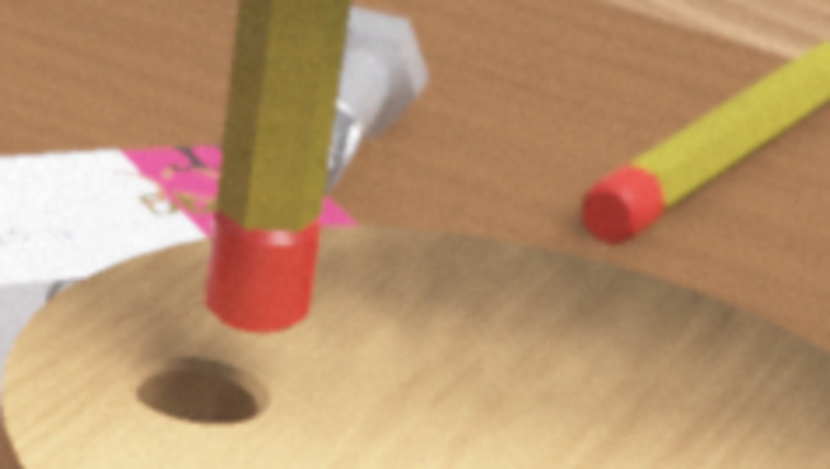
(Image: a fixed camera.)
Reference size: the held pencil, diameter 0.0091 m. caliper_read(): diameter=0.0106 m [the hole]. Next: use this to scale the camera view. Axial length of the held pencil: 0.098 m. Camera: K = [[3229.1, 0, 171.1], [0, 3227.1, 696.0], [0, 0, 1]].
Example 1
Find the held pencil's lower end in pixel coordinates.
[255, 314]
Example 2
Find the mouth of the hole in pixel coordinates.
[199, 390]
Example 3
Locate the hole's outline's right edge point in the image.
[260, 400]
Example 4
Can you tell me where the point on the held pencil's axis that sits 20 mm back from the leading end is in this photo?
[283, 96]
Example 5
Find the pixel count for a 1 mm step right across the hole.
11.6
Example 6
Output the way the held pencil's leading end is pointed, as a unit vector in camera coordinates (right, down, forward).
[-0.10, 0.83, 0.55]
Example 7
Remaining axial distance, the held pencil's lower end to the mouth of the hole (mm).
7 mm
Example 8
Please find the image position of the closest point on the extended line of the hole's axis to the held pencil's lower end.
[210, 319]
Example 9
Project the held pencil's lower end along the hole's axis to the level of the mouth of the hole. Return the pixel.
[243, 385]
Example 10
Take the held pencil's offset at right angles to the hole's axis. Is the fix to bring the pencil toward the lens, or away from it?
Toward the lens, 2 mm.
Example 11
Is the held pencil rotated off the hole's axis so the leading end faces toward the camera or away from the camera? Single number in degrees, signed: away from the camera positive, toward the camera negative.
1
